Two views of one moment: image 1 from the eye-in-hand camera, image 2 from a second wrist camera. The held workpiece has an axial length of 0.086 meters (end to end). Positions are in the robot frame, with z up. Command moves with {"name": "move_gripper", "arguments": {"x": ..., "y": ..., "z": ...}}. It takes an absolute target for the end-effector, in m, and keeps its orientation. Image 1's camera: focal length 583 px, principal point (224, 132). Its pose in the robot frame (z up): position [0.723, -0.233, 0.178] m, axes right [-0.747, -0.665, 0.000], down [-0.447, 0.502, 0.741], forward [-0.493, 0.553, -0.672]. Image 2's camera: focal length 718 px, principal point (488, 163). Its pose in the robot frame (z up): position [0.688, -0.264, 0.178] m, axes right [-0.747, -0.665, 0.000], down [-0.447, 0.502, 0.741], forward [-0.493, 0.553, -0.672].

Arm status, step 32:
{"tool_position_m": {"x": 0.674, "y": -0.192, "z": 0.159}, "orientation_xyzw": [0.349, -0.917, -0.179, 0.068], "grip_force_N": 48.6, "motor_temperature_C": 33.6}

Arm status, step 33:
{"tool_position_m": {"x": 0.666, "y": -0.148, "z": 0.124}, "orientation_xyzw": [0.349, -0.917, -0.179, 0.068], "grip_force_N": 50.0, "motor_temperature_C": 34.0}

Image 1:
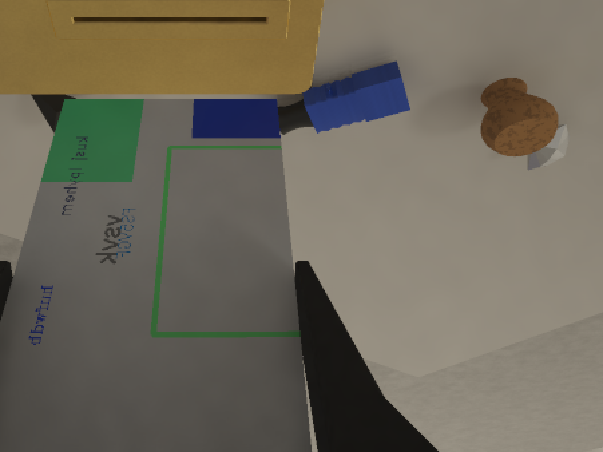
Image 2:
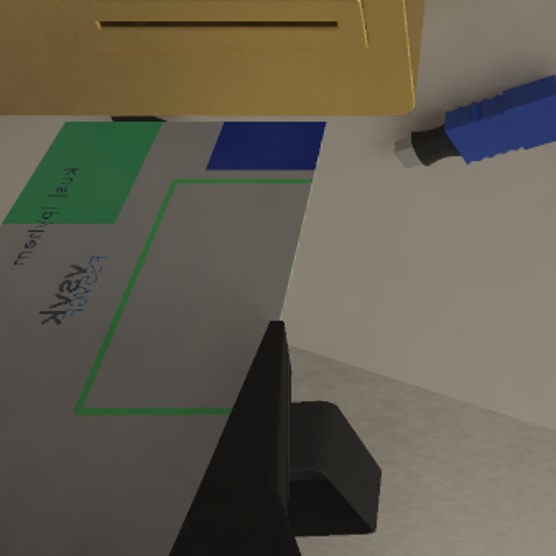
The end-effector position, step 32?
{"x": 0.674, "y": -0.192, "z": 0.159}
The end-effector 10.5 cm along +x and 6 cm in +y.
{"name": "move_gripper", "arguments": {"x": 0.771, "y": -0.088, "z": 0.124}}
